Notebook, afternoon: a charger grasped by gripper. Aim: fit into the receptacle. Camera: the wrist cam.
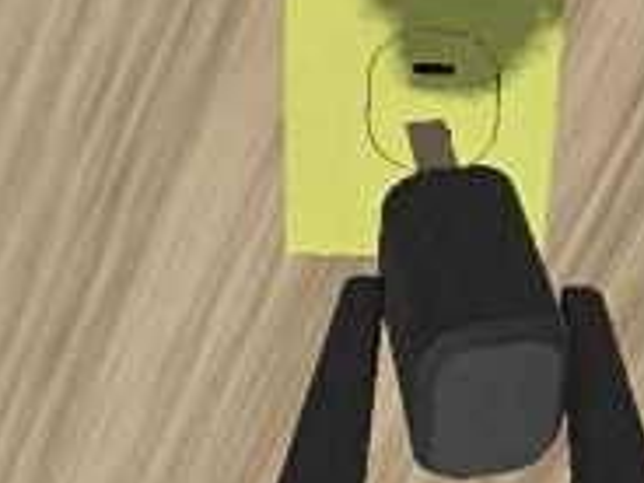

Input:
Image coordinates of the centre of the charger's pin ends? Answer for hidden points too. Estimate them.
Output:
[421, 155]
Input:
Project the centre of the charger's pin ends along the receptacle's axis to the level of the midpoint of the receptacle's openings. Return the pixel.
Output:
[426, 98]
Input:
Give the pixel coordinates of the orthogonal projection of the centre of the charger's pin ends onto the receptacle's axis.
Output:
[428, 159]
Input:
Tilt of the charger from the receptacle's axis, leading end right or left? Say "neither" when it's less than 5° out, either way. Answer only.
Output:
Left
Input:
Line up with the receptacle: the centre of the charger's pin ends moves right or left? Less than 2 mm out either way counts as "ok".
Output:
ok
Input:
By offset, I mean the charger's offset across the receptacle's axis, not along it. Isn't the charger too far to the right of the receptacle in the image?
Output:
No
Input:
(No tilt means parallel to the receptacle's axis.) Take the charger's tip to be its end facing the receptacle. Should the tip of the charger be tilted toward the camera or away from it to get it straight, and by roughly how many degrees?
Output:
Away from the camera, 7°
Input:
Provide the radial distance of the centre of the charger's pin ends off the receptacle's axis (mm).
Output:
1.3
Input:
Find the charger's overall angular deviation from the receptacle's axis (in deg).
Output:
15
